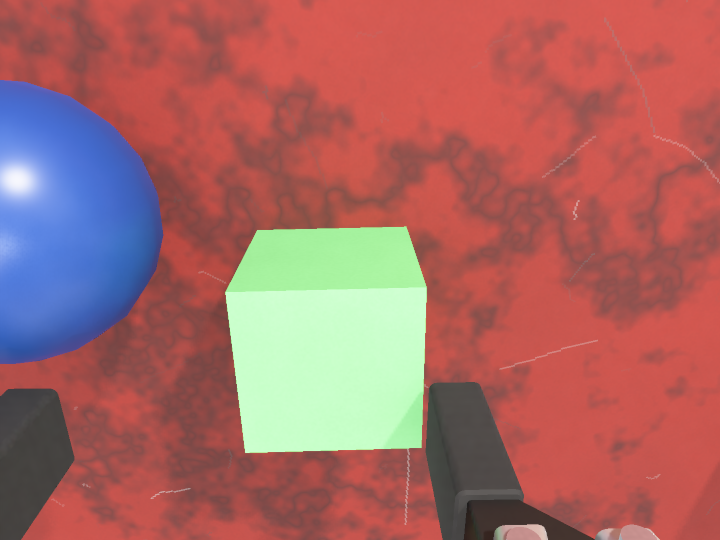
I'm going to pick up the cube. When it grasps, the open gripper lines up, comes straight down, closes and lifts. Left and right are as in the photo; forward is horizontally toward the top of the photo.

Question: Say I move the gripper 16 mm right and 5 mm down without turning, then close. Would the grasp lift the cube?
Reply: Yes
